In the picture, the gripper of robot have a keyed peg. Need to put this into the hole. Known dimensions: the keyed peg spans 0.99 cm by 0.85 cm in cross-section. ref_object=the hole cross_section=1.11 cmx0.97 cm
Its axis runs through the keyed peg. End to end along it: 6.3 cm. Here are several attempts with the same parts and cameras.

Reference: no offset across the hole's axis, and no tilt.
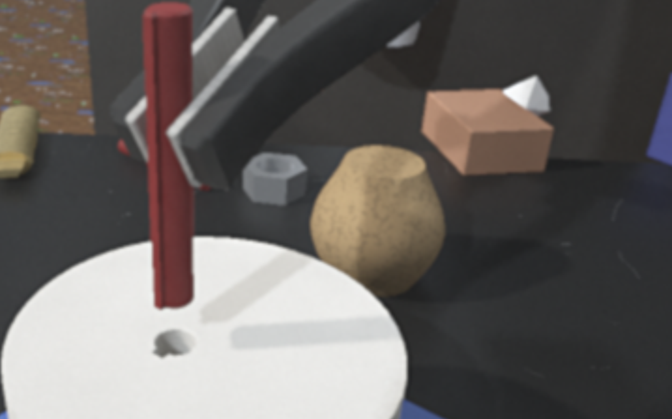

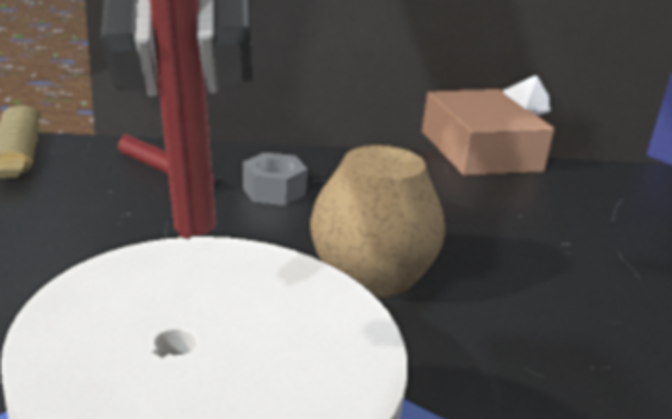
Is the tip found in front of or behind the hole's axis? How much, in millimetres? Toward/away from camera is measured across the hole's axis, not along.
in front, 1 mm

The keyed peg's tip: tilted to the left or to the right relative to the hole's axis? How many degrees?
right, 4.4°

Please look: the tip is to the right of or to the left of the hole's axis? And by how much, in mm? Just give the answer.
right, 5 mm
